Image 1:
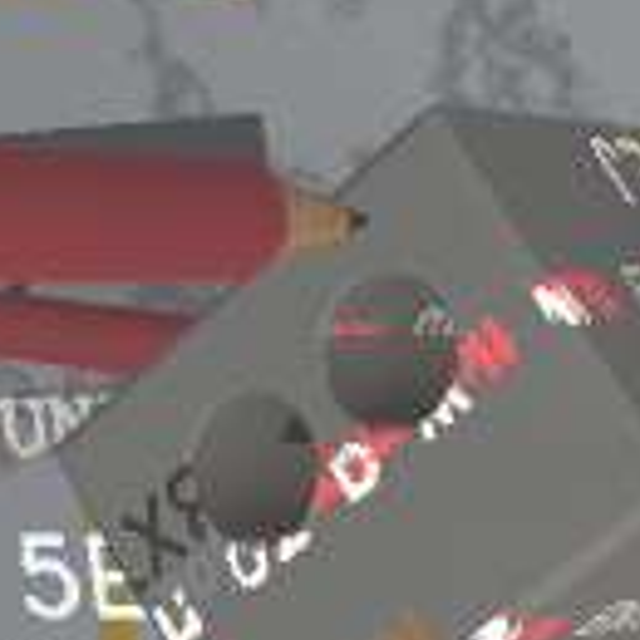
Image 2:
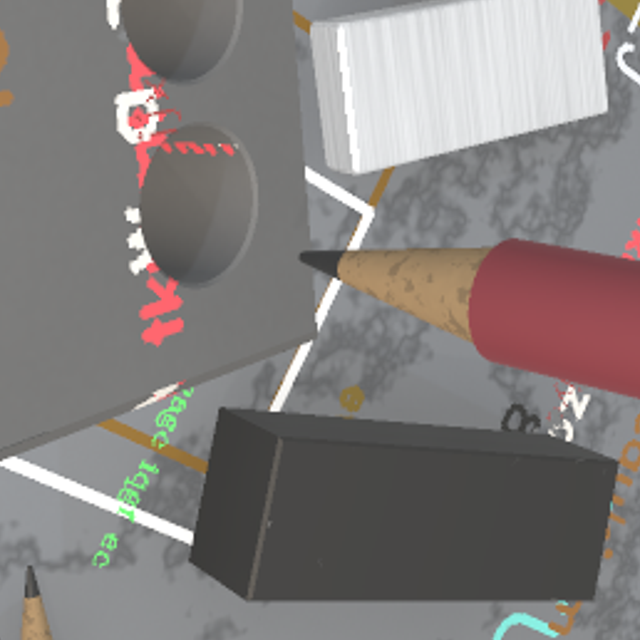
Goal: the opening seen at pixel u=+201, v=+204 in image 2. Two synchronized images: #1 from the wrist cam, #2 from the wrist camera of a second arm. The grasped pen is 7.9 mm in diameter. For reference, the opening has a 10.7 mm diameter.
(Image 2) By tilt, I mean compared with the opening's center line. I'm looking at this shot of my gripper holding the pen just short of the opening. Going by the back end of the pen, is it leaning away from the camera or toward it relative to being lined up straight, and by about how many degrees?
Toward the camera, 3°
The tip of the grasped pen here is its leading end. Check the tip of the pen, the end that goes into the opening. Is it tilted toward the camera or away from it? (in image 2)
Away from it
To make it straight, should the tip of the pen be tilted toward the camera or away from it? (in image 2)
The tip should be tilted 3° toward the camera.
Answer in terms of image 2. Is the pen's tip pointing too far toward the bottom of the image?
No
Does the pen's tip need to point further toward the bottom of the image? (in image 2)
Yes
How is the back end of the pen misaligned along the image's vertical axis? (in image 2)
Tilted down
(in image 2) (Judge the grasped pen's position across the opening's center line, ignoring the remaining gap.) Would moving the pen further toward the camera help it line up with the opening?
Yes
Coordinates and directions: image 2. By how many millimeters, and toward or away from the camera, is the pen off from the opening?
8 mm away from the camera.
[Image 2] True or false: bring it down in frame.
False
